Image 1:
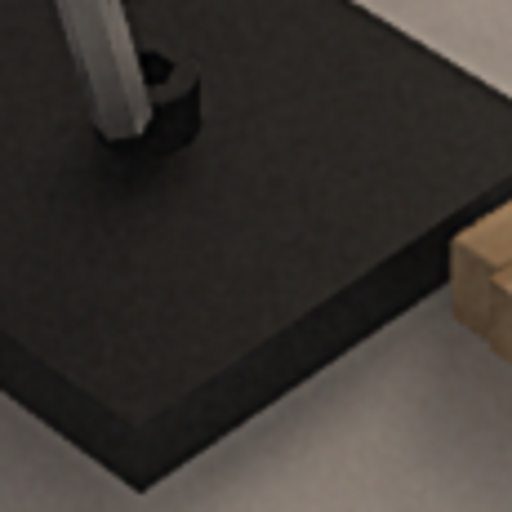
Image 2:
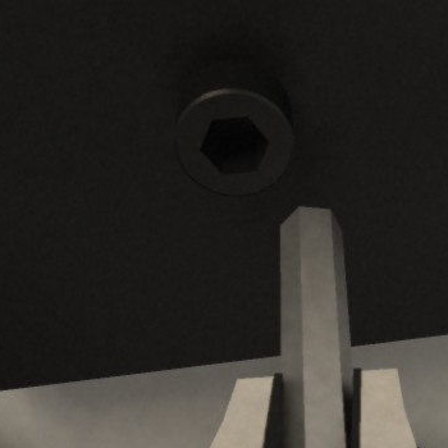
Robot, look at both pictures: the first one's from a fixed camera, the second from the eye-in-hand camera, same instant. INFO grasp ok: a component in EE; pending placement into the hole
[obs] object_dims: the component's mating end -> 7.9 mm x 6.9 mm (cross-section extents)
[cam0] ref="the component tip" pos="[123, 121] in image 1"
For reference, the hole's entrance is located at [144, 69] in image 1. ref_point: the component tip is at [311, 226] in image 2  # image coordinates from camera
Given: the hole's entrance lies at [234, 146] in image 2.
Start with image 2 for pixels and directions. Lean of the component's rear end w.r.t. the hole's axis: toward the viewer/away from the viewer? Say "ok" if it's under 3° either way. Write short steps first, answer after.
If it were straight, the component would be seen about 31° from end-on
It's seen about 41° from end-on
Its rear end leans 41 - 31 = 10° away from the viewer, so its leading end points toward the viewer
Answer: away
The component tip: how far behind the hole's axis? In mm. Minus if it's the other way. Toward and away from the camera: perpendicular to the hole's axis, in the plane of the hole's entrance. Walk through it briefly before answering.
Image 2: leading end at [311, 226], hole at [234, 146]
Image 1: leading end at [123, 121], hole at [144, 69]
Let g be the gap along the axis, d the offset away from image 2's camera, and s the offset to the right in image 2
s ≈ 9.0 mm
In image 2 it looks 9.6 mm out along the axis: 0.43 g + 0.9 d - 0.08 s = 9.6
In image 1 it looks -6.7 mm out along the axis: 0.77 g - 0.37 d - 0.52 s = -6.7
Solving: g = 2.3 mm, d = 10.3 mm
Answer: 10.3
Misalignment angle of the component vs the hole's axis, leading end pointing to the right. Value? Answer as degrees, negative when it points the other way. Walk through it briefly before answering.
Leading end at [311, 226]
30 mm back along its center line: [318, 409]
If it were straight, that would be at [327, 374]
The difference has a component of 8.7 px to the left
At about 9.6 px/mm, that's 8.7 / 9.6 = 0.9 mm
Its rear end leans asin(0.9 / 30) = 2° that way, so its leading end points to the right
Answer: 2
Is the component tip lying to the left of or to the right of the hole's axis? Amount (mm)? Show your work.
Leading end at [311, 226], hole at [234, 146]
Gap along the axis ≈ 2.4 mm
Pushed straight in, it lands at [310, 216]
Its miss has a component of 72.2 px to the right
Scale that way ≈ 7.98 px/mm
Offset = 72.2 / 7.98 = 9.0 mm
Answer: 9.0 mm right
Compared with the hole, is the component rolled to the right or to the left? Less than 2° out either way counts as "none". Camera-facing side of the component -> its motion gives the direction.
right
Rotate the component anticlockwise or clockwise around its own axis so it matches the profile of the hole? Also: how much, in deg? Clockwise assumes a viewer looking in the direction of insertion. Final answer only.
13° anticlockwise
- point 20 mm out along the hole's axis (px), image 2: [232, 229]
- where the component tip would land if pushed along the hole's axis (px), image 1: [124, 135]
